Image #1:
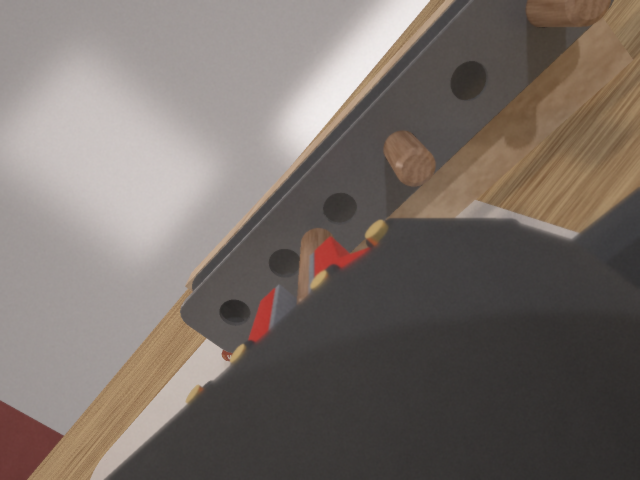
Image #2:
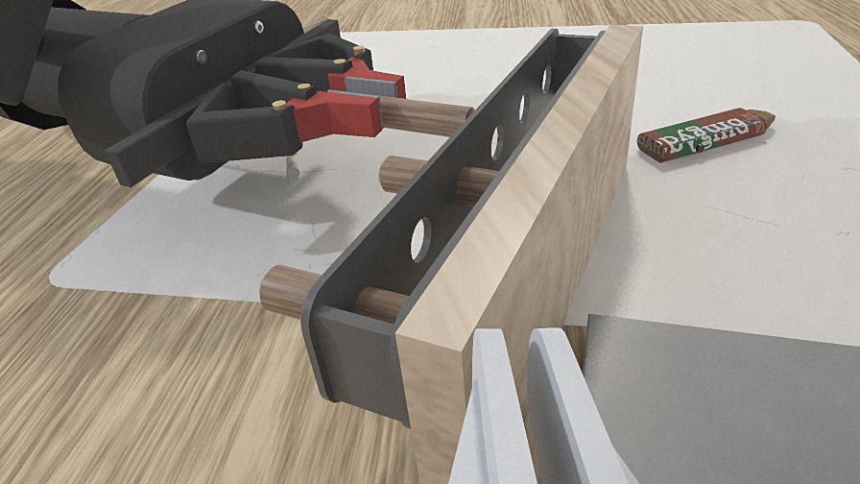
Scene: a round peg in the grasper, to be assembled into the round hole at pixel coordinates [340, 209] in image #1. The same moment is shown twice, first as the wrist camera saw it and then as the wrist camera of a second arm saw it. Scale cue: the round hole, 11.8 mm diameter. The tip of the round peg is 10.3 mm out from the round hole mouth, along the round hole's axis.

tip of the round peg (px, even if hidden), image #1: (318, 242)
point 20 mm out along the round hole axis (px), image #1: (343, 232)
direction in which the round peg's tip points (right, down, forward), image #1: [-0.01, -0.39, 0.92]
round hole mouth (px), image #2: (491, 142)
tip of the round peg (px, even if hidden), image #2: (474, 124)
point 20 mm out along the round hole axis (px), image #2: (435, 135)
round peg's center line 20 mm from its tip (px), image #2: (422, 117)
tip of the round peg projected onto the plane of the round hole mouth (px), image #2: (502, 127)
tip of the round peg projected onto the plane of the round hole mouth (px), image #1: (317, 230)
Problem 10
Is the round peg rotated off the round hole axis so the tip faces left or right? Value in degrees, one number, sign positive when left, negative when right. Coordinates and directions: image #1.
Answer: 0
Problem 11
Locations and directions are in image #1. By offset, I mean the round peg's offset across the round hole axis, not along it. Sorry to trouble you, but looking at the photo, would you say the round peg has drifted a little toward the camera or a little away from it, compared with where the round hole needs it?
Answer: away
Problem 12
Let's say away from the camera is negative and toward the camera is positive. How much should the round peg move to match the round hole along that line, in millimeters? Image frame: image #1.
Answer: +7.0 mm
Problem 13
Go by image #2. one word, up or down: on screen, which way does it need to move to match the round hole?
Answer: down
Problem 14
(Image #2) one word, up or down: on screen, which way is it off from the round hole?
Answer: up
